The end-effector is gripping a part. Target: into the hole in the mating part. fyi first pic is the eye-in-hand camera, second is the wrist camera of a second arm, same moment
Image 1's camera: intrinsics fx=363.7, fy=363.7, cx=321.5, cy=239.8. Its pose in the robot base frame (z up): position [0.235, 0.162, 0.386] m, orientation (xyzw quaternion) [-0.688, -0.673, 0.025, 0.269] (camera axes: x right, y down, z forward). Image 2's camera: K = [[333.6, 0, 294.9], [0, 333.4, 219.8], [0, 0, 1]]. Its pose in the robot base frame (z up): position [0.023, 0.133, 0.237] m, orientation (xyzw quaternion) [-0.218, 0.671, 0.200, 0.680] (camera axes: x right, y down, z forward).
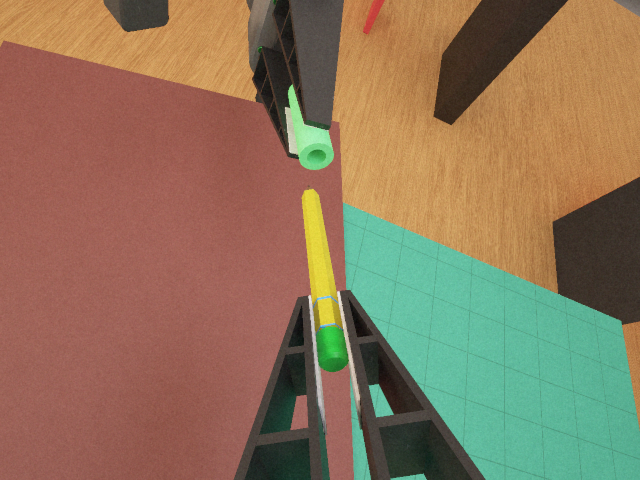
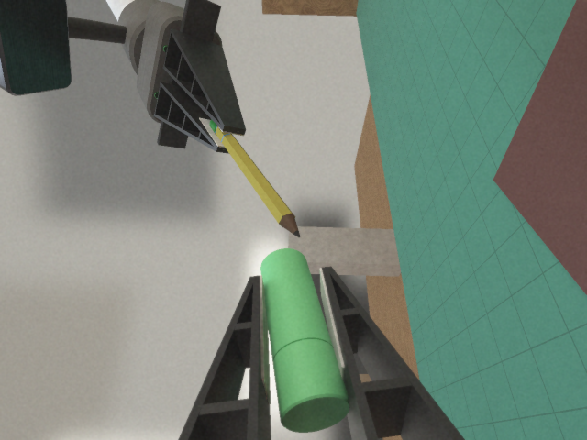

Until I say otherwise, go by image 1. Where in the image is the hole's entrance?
[316, 157]
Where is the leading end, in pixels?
[308, 186]
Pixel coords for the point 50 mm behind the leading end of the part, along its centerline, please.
[316, 242]
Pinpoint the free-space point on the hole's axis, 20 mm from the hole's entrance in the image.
[322, 185]
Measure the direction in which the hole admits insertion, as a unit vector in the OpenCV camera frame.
[-0.15, -0.82, 0.55]
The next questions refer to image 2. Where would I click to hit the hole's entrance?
[283, 266]
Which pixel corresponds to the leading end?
[299, 237]
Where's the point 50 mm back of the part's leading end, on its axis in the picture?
[252, 173]
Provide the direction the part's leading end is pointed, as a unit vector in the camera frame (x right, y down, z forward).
[0.47, 0.63, -0.62]
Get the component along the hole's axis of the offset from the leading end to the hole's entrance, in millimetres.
13.2 mm
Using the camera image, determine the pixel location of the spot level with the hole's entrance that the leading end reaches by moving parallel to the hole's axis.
[305, 257]
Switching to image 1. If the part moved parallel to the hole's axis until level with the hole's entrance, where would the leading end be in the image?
[305, 167]
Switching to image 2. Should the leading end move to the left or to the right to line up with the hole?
Left
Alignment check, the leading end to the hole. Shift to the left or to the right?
Left
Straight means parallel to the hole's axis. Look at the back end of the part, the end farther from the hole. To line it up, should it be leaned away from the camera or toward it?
Away
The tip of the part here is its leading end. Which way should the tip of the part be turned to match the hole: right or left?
Left
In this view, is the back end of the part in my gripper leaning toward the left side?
Yes
